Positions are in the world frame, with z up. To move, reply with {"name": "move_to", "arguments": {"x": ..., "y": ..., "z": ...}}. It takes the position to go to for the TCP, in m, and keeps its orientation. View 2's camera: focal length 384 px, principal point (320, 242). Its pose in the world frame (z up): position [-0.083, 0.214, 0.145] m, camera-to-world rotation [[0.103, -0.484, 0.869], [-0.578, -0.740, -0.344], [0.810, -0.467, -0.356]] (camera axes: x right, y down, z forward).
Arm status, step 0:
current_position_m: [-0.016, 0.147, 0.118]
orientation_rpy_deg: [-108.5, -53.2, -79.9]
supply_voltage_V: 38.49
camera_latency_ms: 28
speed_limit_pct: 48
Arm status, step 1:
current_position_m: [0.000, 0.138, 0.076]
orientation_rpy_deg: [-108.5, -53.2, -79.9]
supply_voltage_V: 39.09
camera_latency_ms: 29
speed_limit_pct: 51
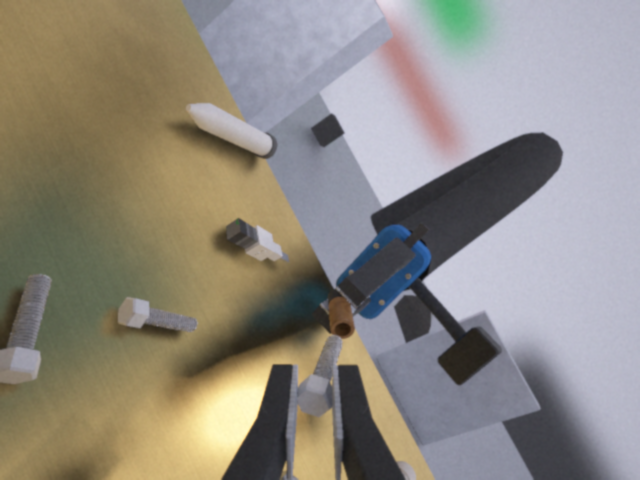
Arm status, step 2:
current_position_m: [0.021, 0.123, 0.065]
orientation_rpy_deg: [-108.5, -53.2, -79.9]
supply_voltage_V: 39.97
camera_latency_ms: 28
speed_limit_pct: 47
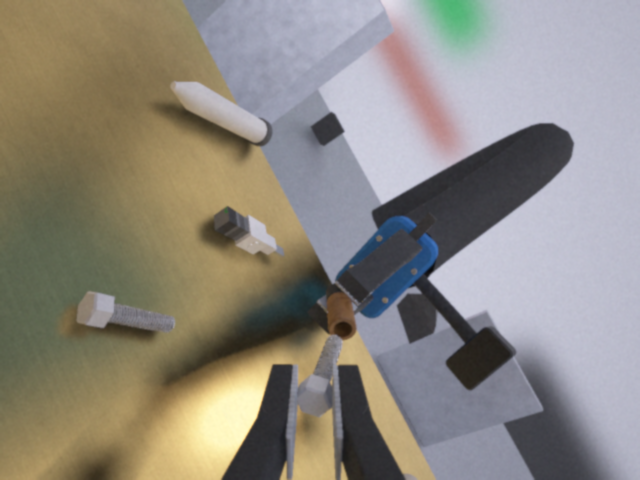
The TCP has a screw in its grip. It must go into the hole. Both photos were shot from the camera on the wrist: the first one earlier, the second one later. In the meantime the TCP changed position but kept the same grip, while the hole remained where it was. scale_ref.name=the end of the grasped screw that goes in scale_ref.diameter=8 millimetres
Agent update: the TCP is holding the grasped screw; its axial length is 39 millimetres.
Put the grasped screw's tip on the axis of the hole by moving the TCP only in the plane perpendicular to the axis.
{"name": "move_to", "arguments": {"x": 0.022, "y": 0.122, "z": 0.069}}
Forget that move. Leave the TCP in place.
{"name": "move_to", "arguments": {"x": 0.021, "y": 0.123, "z": 0.065}}
